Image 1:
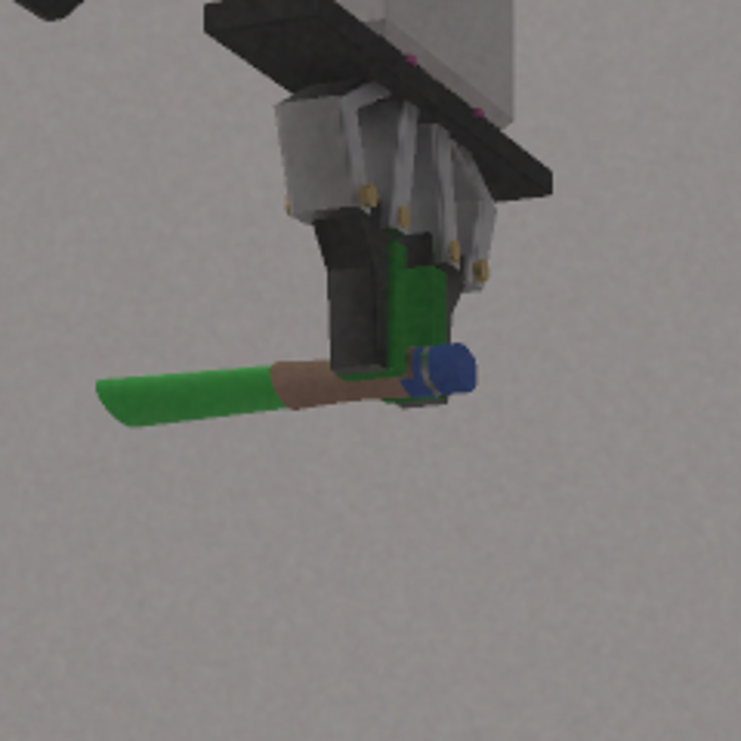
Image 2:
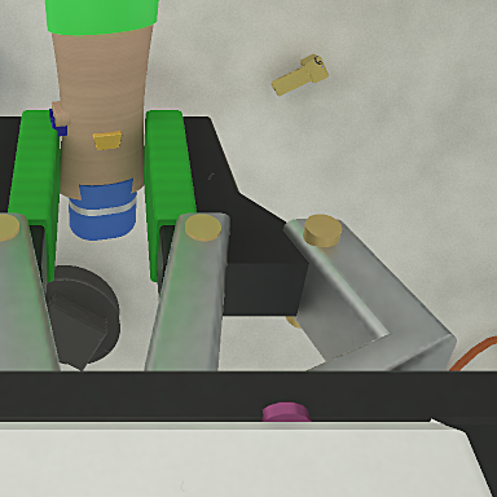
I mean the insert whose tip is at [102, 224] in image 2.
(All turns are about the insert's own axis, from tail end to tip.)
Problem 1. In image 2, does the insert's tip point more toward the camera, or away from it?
away

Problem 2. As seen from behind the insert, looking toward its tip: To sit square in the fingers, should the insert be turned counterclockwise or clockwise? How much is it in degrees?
clockwise, 11.6°

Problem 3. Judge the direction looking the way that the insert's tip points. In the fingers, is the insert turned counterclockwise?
yes

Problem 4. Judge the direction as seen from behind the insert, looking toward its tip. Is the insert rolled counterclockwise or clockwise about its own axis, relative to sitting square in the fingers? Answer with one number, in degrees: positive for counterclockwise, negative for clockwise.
11.6

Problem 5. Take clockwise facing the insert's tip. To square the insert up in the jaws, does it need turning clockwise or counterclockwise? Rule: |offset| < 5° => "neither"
counterclockwise
